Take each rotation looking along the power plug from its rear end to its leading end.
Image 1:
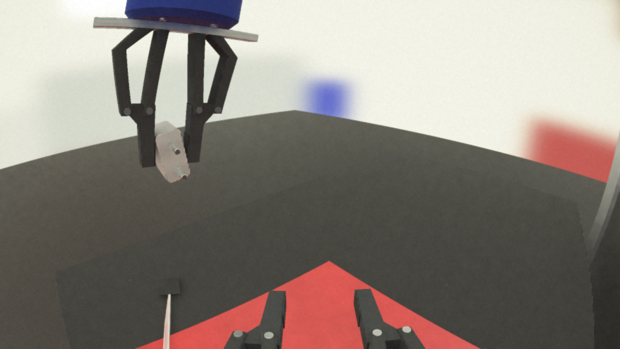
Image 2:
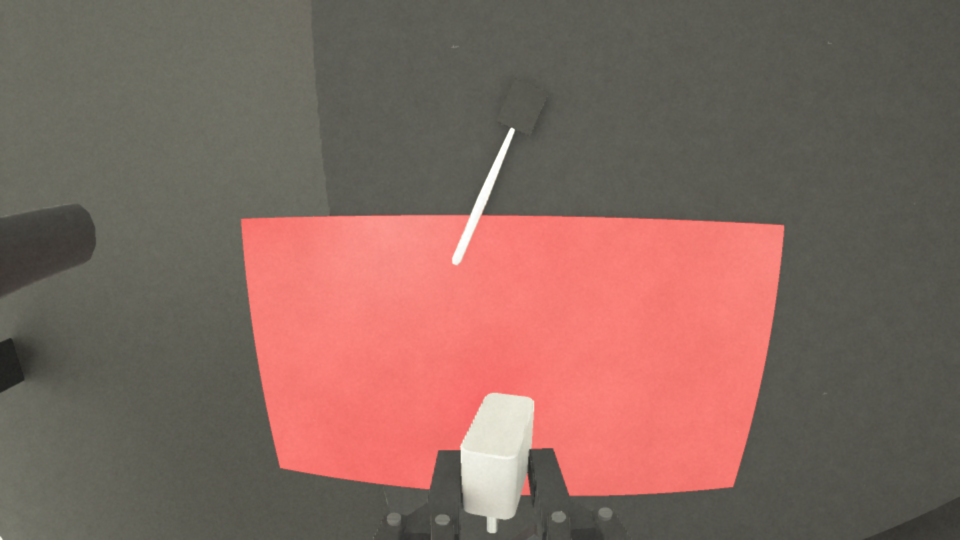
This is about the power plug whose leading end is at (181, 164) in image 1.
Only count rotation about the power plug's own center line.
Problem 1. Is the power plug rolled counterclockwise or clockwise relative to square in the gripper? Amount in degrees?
clockwise, 16°
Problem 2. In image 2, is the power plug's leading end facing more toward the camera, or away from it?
away
